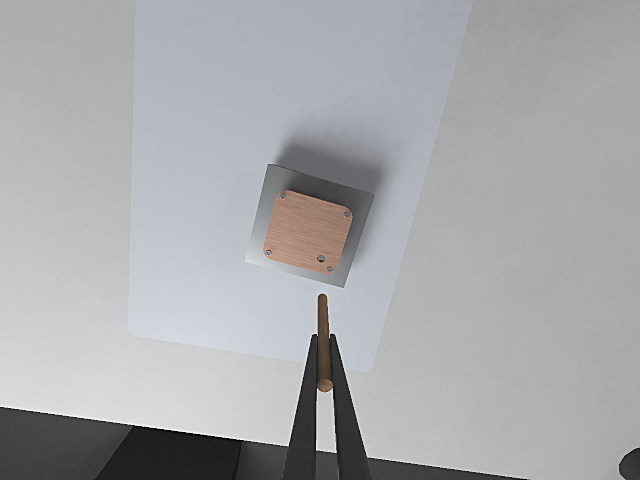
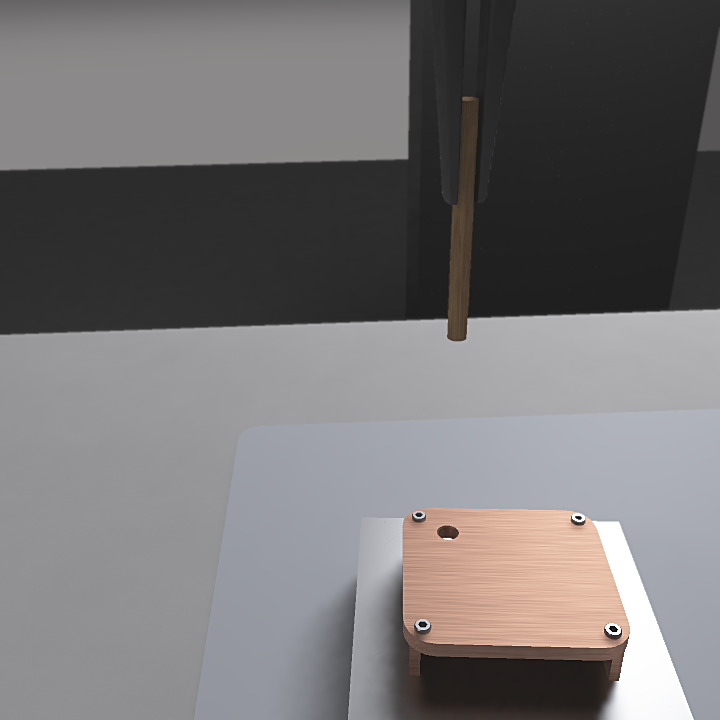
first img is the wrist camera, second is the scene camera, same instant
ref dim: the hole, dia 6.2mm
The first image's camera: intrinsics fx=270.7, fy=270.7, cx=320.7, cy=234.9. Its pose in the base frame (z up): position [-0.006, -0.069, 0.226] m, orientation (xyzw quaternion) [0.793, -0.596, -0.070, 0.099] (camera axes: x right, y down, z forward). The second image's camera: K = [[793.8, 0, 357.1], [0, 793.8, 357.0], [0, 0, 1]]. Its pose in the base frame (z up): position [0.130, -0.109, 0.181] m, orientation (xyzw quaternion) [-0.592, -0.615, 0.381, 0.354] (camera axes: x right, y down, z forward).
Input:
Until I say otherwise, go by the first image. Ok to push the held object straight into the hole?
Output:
Yes. It's lined up and straight, so guide it straight in.

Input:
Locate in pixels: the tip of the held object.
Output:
(322, 297)

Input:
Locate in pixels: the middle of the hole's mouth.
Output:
(321, 258)

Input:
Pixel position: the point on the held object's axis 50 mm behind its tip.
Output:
(323, 355)

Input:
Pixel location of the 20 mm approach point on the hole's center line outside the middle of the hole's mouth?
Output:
(321, 267)

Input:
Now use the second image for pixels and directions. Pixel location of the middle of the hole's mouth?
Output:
(447, 532)

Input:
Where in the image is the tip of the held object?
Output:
(456, 337)

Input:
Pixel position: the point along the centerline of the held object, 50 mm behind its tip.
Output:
(465, 162)

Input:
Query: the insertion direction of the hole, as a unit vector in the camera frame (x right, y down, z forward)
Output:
[0.01, 0.89, 0.46]

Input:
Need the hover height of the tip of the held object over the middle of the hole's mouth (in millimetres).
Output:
71 mm

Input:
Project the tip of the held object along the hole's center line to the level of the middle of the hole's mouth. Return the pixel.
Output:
(447, 532)

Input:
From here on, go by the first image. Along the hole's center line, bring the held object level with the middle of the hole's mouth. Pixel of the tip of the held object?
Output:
(321, 258)

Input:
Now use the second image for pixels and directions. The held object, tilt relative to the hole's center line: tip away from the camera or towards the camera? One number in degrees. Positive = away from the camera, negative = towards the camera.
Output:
0
